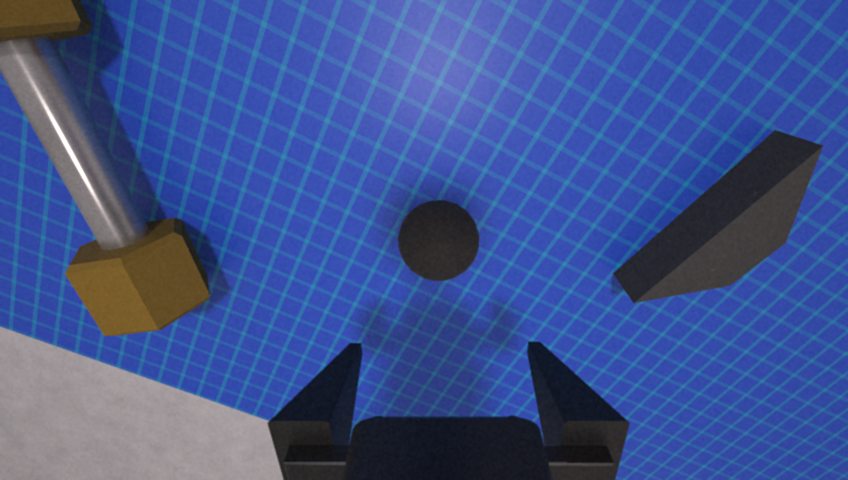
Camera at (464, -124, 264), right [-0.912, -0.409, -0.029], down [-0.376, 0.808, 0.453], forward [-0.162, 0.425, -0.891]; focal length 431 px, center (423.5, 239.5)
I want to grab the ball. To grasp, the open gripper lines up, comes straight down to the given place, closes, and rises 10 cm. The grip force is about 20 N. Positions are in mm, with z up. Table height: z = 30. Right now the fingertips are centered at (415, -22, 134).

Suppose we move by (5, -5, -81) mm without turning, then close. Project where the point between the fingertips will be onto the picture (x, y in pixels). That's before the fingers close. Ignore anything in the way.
(437, 237)

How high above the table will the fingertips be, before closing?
23 mm

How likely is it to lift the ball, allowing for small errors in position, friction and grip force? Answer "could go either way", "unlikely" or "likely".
likely

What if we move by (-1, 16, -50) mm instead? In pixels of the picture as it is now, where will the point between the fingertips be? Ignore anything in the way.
(430, 304)

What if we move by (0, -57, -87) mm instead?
(489, 154)
